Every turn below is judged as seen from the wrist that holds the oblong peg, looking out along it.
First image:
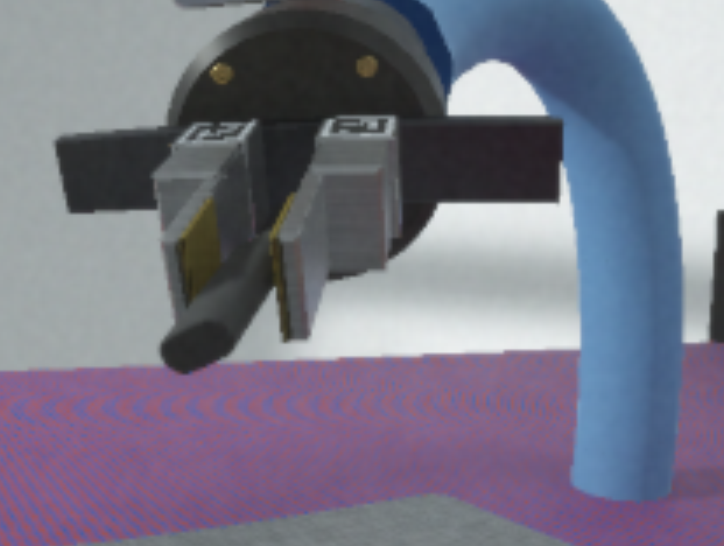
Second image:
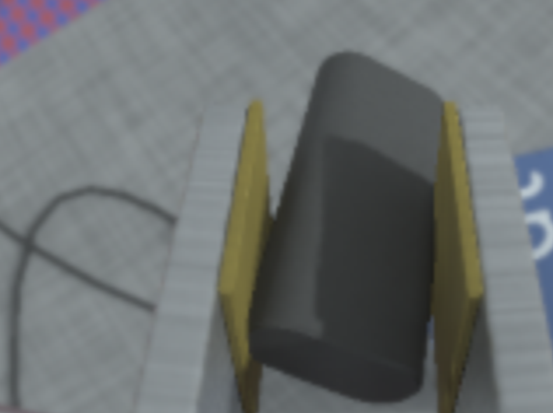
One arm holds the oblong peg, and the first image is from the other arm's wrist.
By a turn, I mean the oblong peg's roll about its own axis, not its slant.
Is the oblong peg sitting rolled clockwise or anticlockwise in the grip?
clockwise
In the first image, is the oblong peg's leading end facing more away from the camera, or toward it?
toward
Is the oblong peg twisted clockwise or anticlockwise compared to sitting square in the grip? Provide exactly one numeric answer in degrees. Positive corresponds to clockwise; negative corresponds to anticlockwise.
29
